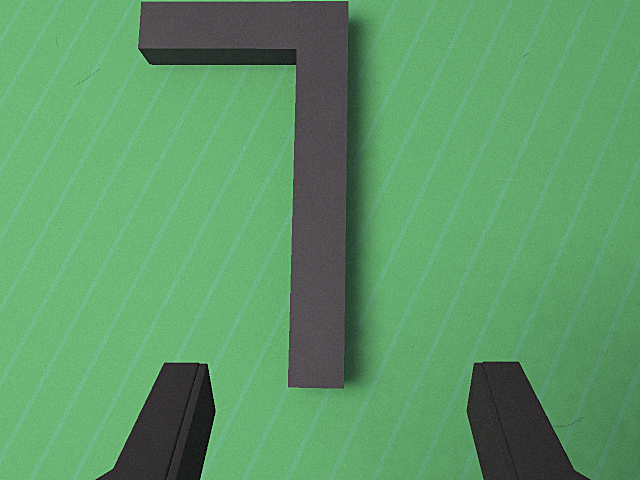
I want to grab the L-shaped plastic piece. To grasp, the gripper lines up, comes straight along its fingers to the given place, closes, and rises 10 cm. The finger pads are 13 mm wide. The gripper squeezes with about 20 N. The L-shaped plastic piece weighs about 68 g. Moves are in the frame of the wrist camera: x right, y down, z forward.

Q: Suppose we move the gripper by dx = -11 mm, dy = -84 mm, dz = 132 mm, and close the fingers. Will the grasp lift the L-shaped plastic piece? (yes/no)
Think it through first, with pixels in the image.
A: Open fingertips: (245, 105) and (360, 103)
Their height above the table: 14 mm
Way in: clear.
The fingers overlap it by 7 mm from their tips.
Width at the pads: 20 mm
Once gripped, the pads press on it head-on.
Weight: about 68 g
Center of mass: (290, 141)
The pads can hold that.
Answer: yes
